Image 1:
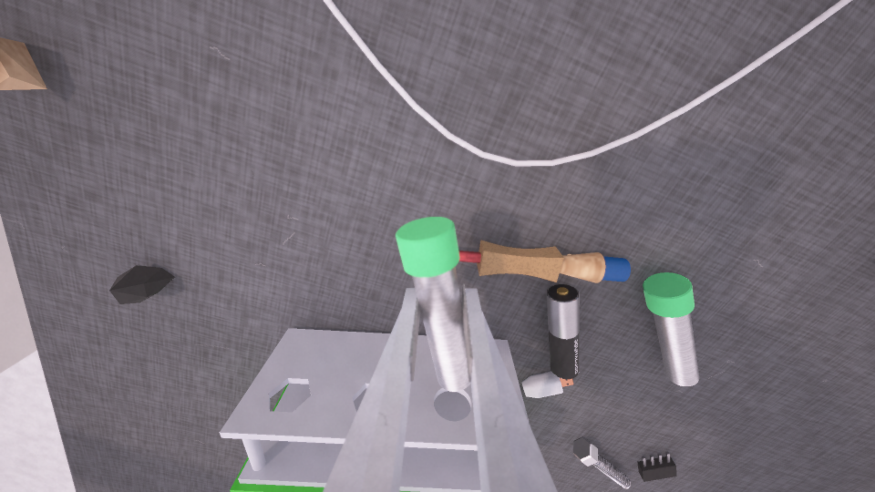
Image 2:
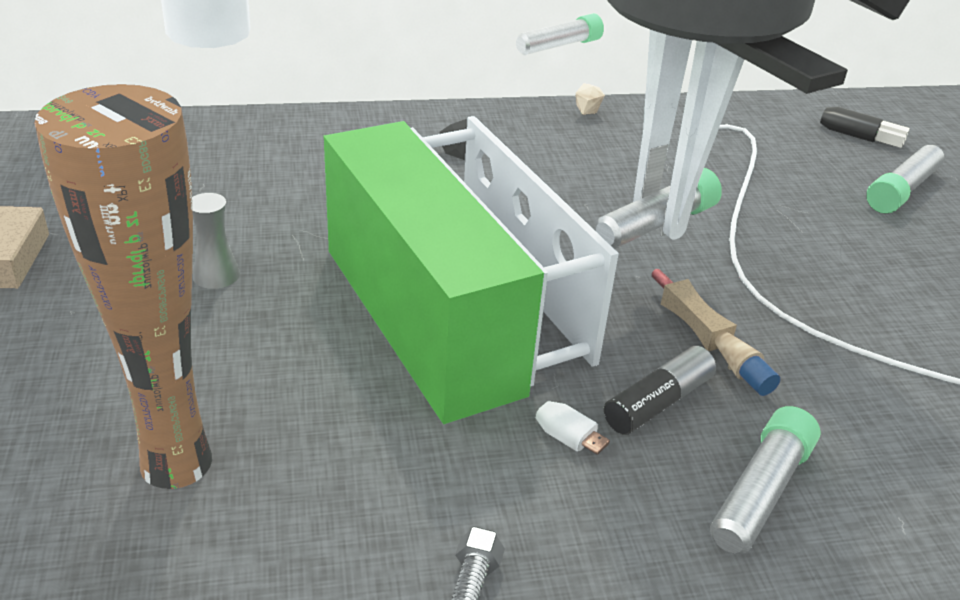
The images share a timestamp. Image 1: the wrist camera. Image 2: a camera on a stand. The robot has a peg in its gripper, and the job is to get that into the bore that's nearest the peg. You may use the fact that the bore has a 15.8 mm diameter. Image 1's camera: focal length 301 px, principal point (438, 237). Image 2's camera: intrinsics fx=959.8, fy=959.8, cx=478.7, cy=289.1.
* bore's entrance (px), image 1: (452, 402)
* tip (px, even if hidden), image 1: (456, 378)
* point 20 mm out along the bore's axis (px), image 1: (456, 367)
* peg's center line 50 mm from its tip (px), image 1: (433, 268)
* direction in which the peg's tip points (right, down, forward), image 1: [0.17, 0.90, 0.41]
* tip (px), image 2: (605, 234)
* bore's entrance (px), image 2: (569, 246)
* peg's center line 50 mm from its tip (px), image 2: (684, 196)
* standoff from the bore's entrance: 16.3 mm
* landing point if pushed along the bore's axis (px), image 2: (570, 243)
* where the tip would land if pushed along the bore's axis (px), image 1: (452, 406)

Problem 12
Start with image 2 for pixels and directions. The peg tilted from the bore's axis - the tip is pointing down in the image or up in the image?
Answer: down

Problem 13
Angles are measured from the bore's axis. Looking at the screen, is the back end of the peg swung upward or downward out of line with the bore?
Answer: upward

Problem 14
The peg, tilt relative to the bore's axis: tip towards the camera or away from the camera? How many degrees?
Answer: towards, 10°

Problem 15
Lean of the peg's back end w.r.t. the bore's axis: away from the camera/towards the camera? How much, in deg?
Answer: away, 10°

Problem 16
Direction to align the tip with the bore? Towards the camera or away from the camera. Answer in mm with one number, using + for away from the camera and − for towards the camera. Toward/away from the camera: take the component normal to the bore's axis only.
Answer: +1.3

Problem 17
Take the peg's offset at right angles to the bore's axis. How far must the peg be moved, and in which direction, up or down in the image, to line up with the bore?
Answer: 1.4 mm down
